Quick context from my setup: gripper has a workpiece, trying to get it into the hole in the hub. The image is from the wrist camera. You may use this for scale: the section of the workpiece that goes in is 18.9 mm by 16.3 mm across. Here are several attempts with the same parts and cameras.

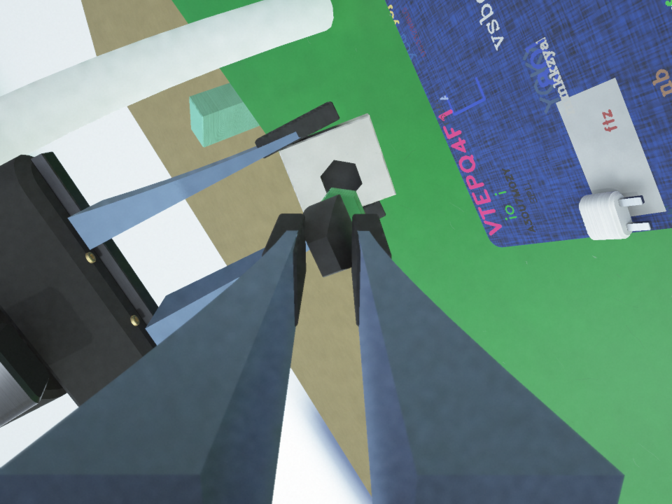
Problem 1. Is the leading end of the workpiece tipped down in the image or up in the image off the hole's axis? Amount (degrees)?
Up, 2°
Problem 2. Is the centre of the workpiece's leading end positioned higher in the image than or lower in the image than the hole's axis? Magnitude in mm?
Lower, 6 mm
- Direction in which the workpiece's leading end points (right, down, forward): [0.11, -0.36, 0.93]

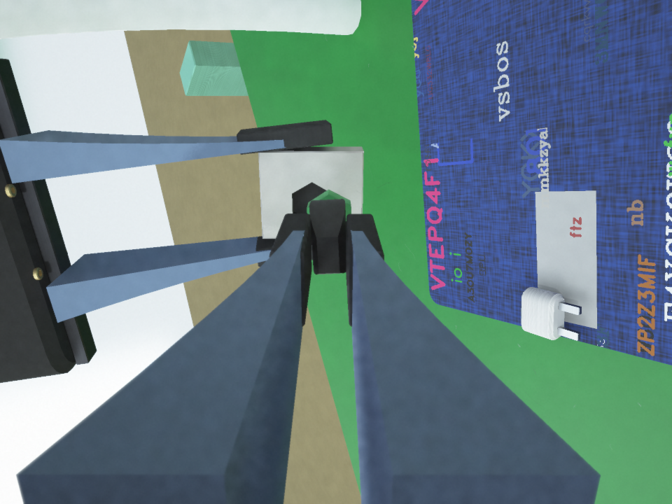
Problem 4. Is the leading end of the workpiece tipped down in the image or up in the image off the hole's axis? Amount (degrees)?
0°
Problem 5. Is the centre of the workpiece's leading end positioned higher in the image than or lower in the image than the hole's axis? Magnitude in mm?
0 mm
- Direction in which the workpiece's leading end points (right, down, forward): [0.00, -0.32, 0.95]

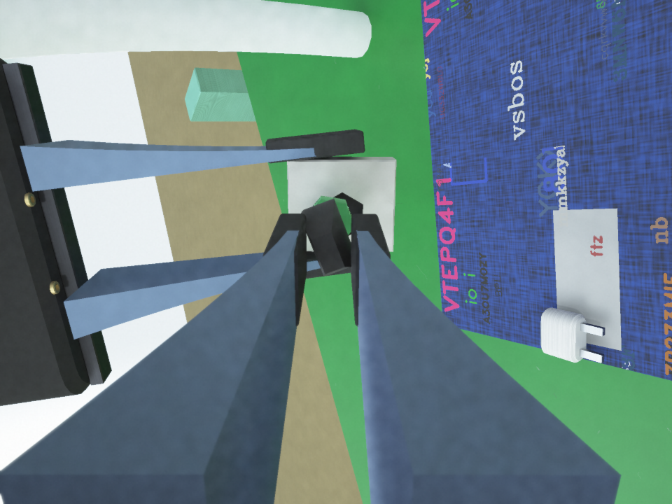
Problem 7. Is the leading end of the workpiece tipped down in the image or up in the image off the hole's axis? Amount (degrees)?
0°
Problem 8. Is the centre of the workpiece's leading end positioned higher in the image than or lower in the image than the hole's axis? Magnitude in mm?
0 mm
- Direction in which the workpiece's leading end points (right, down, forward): [0.00, -0.27, 0.96]

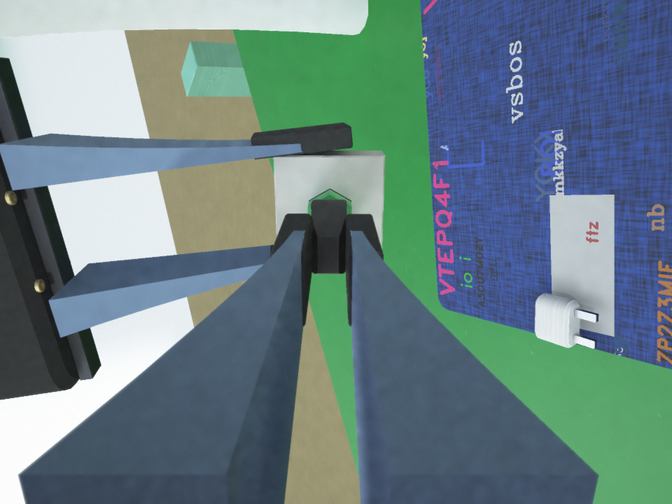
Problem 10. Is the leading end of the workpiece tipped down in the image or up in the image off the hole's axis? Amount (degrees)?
0°
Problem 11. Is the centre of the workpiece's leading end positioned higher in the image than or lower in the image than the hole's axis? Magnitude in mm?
0 mm
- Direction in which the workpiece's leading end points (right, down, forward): [0.00, -0.32, 0.95]

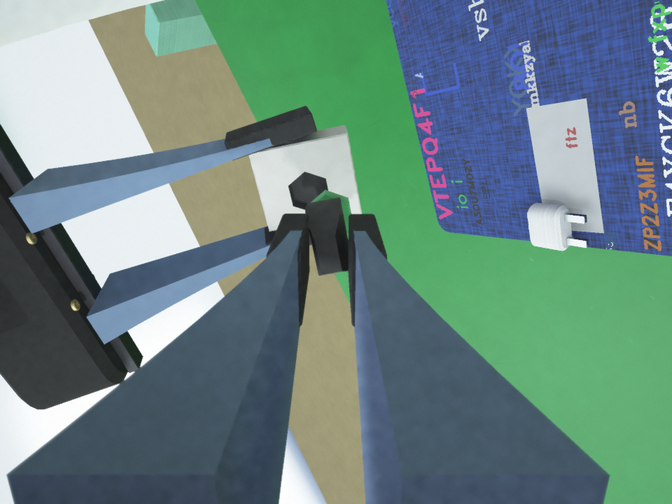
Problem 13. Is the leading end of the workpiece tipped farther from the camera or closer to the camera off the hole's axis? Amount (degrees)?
Farther, 8°
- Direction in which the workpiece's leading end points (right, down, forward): [0.00, -0.32, 0.95]

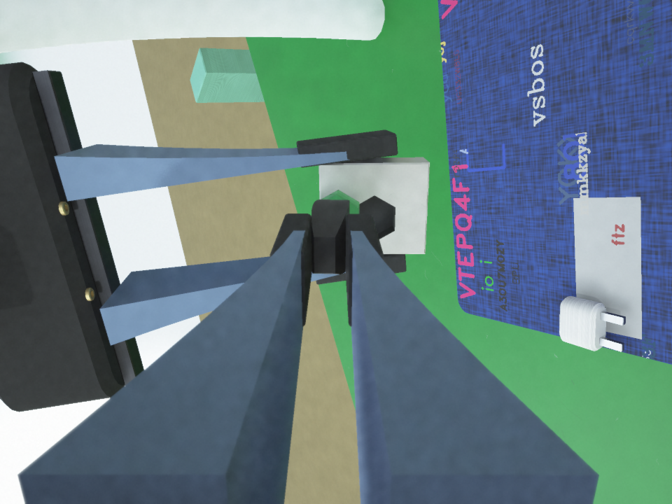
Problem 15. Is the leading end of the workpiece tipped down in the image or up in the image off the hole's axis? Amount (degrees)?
0°
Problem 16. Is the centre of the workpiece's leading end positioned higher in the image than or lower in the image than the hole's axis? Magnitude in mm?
Higher, 3 mm
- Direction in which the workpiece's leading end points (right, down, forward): [0.08, -0.32, 0.94]
